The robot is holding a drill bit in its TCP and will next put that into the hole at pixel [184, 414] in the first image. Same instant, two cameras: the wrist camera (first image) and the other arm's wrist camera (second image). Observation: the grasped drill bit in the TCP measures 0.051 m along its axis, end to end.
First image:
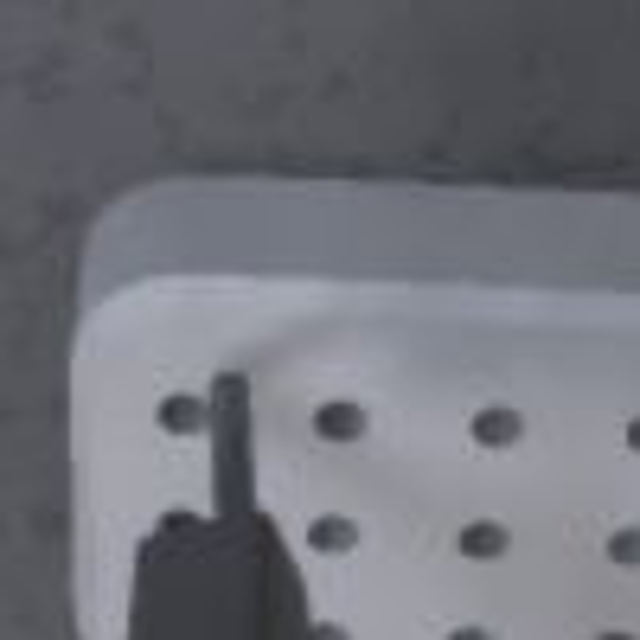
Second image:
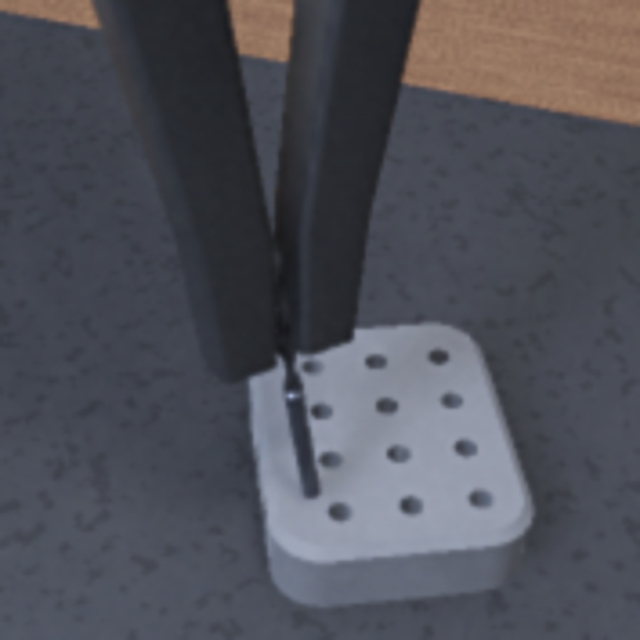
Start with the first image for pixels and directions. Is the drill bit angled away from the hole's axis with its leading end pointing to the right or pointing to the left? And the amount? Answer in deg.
3° left
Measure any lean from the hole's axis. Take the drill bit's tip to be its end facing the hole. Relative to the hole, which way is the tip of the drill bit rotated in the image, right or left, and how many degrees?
Left, 3 degrees
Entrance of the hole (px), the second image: (340, 512)
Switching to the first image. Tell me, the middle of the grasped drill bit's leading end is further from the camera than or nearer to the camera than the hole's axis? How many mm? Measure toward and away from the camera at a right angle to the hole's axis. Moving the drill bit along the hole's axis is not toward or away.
4 mm nearer
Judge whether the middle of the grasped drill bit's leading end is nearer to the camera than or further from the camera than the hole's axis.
Nearer
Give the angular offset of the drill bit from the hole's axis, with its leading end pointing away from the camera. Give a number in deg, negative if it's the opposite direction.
7
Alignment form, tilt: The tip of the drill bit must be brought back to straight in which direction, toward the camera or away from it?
The tip must be brought back 7° toward the camera.
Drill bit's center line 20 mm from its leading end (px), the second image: (295, 403)
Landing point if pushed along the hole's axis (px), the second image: (312, 499)
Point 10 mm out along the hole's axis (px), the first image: (178, 504)
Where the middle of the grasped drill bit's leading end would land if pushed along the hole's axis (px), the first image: (228, 372)
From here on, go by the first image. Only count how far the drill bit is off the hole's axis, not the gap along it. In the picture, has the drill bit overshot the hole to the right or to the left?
It has overshot to the right.
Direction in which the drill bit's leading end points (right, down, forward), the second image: [0.12, 0.67, 0.73]
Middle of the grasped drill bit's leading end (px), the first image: (227, 386)
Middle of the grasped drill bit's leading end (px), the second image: (312, 493)
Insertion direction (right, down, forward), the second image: [-0.01, 0.64, 0.77]
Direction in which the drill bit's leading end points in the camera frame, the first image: [-0.04, -0.57, 0.82]
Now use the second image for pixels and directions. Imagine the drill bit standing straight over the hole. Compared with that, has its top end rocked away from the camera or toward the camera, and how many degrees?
Away from the camera, 2 degrees.
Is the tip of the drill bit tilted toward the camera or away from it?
toward
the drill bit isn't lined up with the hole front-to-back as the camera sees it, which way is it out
back, away from the camera
